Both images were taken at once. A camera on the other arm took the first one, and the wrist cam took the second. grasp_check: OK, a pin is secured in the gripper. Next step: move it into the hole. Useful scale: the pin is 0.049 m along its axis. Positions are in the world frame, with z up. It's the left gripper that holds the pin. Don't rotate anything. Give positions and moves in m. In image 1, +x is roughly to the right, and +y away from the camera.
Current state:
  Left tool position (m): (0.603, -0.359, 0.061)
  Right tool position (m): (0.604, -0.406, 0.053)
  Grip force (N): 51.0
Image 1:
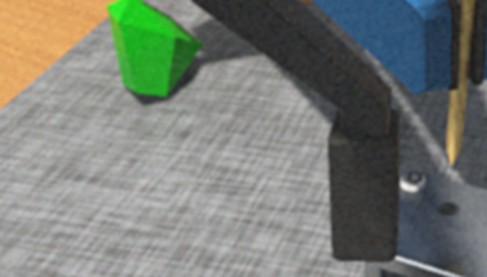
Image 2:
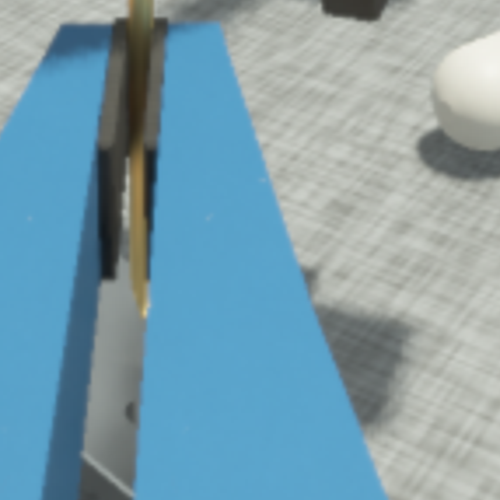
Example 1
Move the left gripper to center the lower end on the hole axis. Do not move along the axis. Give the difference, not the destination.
(-0.001, 0.001, 0.000)
